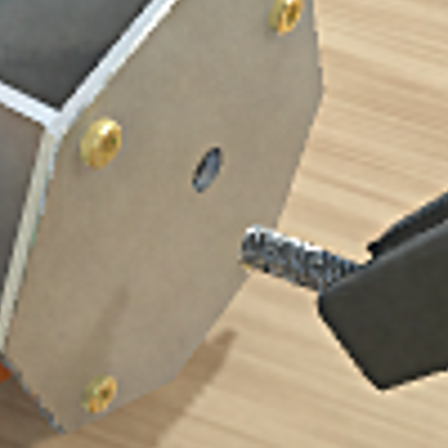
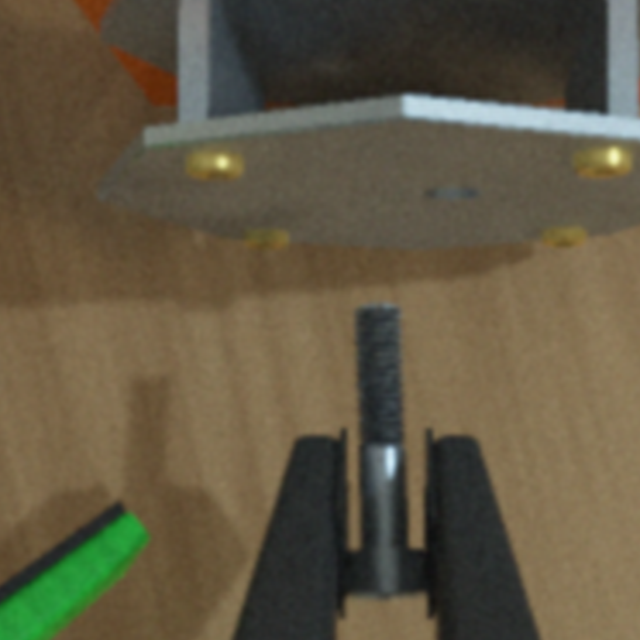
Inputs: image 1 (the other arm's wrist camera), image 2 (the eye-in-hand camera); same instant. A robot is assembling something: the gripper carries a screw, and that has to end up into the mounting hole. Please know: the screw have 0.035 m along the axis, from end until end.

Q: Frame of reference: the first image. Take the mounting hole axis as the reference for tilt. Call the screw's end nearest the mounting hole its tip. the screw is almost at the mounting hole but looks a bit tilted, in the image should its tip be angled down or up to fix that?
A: its tip should be angled up.

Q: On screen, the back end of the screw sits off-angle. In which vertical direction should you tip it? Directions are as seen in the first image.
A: Down

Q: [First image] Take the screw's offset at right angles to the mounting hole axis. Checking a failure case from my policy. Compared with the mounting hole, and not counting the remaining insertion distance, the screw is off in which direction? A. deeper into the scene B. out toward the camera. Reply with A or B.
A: B

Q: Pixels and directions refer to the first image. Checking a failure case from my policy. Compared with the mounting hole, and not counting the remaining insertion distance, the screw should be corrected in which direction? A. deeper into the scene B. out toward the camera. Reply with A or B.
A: A

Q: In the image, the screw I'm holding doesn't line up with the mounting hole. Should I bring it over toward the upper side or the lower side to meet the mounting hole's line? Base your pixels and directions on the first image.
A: upper

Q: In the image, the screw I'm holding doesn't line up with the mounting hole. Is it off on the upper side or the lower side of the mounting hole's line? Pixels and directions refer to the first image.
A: lower
